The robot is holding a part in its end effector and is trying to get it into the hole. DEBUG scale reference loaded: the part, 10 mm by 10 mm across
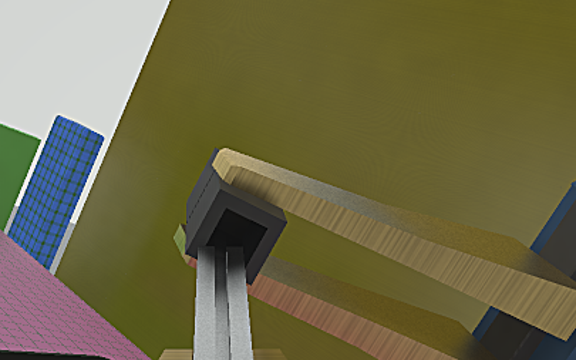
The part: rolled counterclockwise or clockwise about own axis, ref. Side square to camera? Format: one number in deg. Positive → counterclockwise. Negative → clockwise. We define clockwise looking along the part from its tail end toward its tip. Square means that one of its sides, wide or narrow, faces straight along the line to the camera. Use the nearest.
-3

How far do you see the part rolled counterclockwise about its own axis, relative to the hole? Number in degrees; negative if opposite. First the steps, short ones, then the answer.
Across its tip, its midline runs from [197, 266] to [242, 267]
Matched to the hole, that would run from [199, 257] to [239, 276]
So it's rolled about 26° counterclockwise
So: +26

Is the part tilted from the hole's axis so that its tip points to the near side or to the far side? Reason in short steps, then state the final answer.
If it were straight, the part would be seen about 21° from end-on
It's seen about 26° from end-on
Its tail end leans 26 - 21 = 5° to the far side, so its tip points to the near side
So: near side

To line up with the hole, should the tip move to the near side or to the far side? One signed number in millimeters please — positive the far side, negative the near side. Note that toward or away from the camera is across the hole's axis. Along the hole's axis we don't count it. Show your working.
Tip at [219, 266], hole at [236, 238]
Gap along the axis ≈ 0.7 mm
Pushed straight in, it lands at [219, 265]
Its miss has a component of 25.5 px to the far side
Scale that way ≈ 4.21 px/mm
Offset = 25.5 / 4.21 = 6.1 mm
So: -6.1

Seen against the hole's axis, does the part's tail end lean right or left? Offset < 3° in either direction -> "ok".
ok

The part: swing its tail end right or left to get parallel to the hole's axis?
right
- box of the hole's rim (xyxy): [204, 207, 268, 268]
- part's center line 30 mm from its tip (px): [221, 336]
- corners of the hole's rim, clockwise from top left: [226, 207], [268, 228], [245, 268], [204, 247]
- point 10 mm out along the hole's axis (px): [238, 253]
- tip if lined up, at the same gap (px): [236, 239]
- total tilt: 5°
